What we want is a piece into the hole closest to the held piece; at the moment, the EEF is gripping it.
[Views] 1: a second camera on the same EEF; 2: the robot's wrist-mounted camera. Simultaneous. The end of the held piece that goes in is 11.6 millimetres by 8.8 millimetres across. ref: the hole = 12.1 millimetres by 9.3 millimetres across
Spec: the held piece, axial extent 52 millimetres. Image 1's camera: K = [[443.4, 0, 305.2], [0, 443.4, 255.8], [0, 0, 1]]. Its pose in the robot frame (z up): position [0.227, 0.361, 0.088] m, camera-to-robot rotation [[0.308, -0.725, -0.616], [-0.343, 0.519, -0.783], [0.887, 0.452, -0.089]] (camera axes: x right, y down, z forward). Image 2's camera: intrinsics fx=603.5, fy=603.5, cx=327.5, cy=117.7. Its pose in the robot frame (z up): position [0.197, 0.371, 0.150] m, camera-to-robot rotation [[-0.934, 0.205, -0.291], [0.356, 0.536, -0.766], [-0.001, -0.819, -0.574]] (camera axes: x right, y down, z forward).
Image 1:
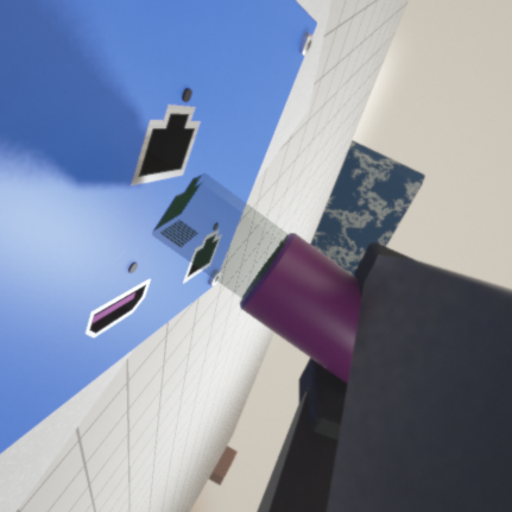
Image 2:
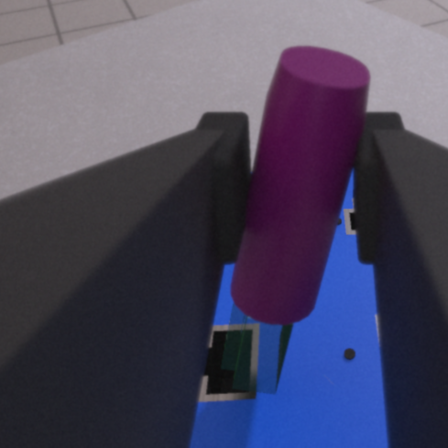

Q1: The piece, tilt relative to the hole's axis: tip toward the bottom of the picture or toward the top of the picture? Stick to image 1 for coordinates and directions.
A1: up
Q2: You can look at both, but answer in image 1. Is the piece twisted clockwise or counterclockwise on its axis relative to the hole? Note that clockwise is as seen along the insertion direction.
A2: clockwise
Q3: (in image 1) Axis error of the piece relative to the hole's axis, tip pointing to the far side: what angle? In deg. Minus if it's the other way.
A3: -12
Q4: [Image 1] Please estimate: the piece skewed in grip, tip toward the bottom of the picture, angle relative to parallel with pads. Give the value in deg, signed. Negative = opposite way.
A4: -12
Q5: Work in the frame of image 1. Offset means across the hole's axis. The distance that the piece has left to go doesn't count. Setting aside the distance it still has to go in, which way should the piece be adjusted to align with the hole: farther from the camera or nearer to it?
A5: Farther
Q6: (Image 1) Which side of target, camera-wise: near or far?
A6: Near.
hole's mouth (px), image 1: (168, 150)
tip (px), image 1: (178, 205)
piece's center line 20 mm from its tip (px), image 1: (292, 287)
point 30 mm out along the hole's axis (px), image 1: (349, 241)
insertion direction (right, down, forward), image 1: [-0.89, -0.45, 0.09]
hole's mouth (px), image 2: (230, 360)
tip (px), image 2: (257, 361)
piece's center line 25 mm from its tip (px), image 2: (285, 237)
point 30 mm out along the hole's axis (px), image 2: (210, 237)
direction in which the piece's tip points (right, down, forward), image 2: [-0.21, 0.88, 0.43]
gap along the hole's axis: 6.3 mm
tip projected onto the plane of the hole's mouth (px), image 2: (259, 384)
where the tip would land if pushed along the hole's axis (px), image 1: (140, 186)
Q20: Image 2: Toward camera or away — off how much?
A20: 5.5 mm toward the camera.
